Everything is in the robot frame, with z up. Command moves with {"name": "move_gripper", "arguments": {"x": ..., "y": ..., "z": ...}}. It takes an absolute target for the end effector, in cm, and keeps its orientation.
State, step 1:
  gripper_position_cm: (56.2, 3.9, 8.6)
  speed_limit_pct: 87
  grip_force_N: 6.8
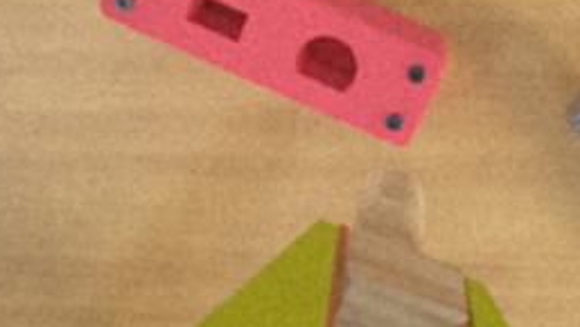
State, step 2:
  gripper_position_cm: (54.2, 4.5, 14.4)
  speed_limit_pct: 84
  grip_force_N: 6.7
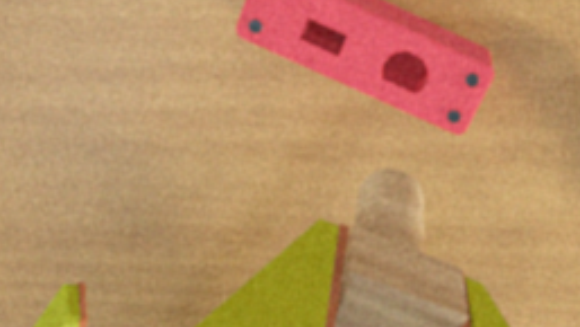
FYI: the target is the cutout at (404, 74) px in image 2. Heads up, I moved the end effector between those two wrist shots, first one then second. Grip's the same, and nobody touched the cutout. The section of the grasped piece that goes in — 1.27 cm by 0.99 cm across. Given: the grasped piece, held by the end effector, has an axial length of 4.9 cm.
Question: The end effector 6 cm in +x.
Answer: {"name": "move_gripper", "arguments": {"x": 60.2, "y": 4.5, "z": 14.4}}

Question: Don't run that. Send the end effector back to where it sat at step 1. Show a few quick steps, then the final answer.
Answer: Now at (54.2, 4.5, 14.4)
Move by (2.0, -0.6, -5.8)
x: 54.2 + 2.0 = 56.2
y: 4.5 - 0.6 = 3.9
z: 14.4 - 5.8 = 8.6
Final answer: {"name": "move_gripper", "arguments": {"x": 56.2, "y": 3.9, "z": 8.6}}
